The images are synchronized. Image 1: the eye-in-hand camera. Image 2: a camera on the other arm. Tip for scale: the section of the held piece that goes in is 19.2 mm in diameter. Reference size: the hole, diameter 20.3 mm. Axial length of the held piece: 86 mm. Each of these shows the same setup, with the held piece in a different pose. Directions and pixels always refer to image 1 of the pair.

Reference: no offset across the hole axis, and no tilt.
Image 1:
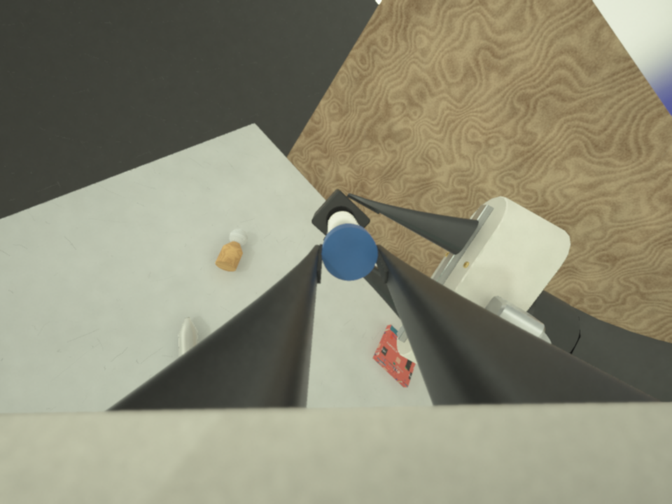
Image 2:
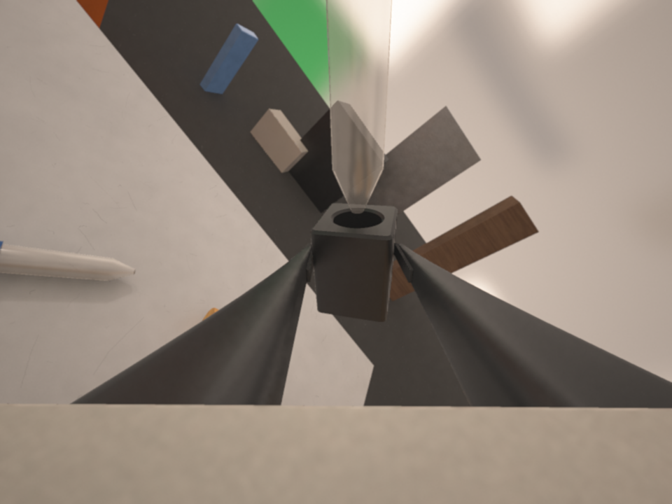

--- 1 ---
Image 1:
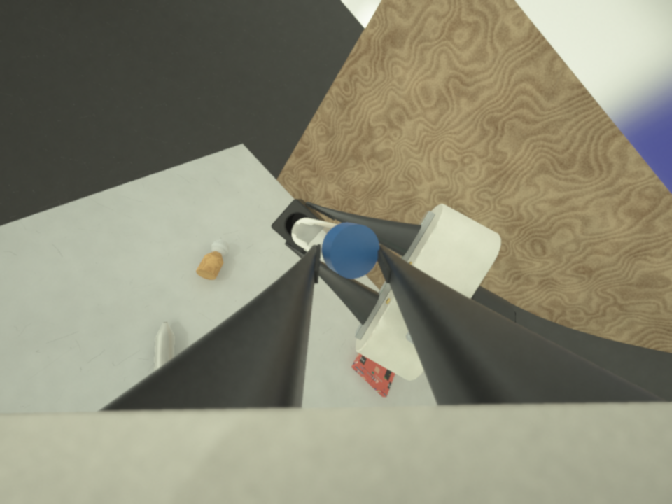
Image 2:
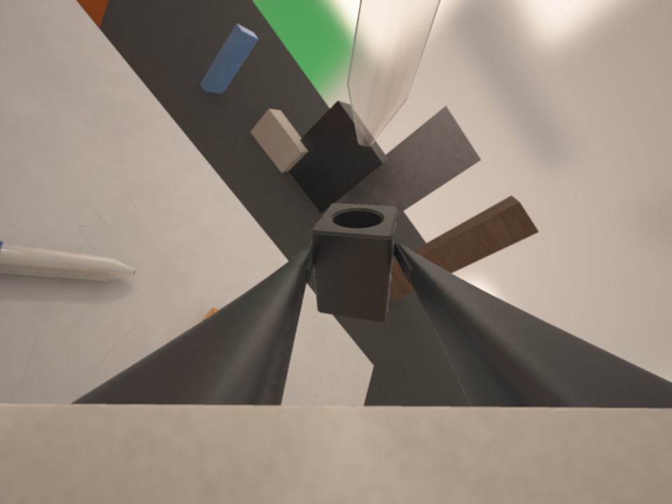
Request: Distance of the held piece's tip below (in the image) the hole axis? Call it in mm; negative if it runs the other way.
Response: 0

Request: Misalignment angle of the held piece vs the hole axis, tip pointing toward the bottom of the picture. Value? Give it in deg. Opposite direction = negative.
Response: 0

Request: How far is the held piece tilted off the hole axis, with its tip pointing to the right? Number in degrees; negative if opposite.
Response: -22

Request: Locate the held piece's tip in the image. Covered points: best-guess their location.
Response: (299, 230)

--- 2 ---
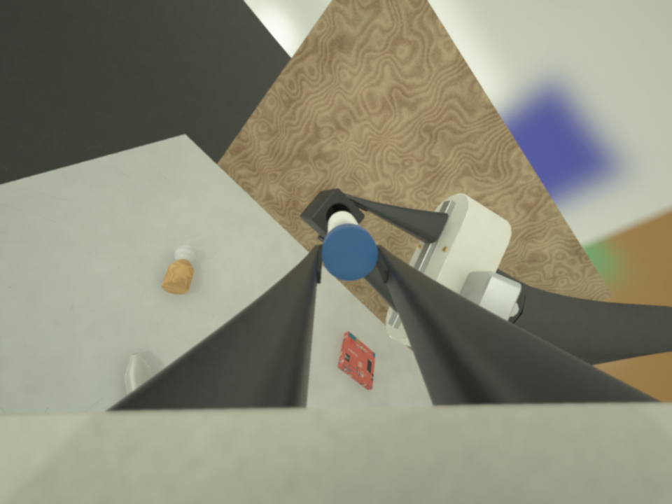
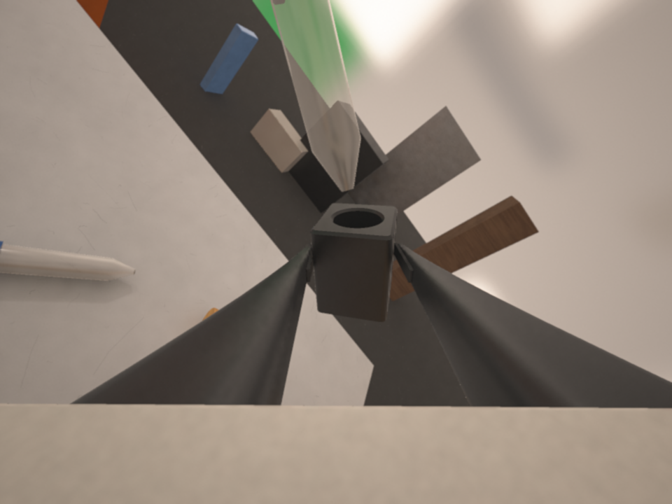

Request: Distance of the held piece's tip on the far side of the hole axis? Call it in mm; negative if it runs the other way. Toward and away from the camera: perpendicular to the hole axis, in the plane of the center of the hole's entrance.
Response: -3

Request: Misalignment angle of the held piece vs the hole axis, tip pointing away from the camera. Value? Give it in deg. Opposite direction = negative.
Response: +18

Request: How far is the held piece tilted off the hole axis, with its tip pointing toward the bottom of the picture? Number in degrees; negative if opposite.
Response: -8

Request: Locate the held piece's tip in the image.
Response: (341, 221)

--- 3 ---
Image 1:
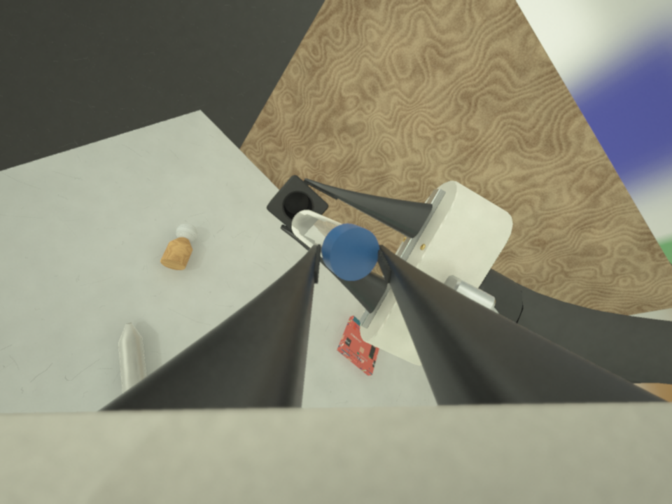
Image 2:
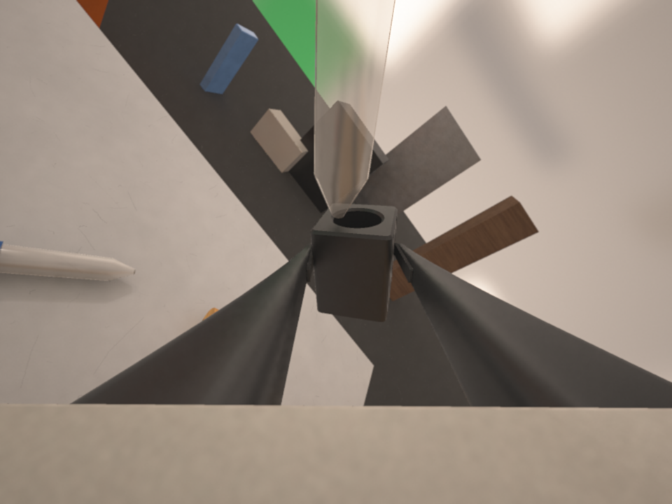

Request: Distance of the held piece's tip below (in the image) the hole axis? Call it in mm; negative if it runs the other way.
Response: +9

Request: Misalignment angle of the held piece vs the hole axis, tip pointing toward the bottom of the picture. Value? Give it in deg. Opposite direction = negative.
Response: -1

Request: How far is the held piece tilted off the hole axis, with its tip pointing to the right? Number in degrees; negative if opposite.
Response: -13

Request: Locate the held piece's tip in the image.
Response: (299, 220)
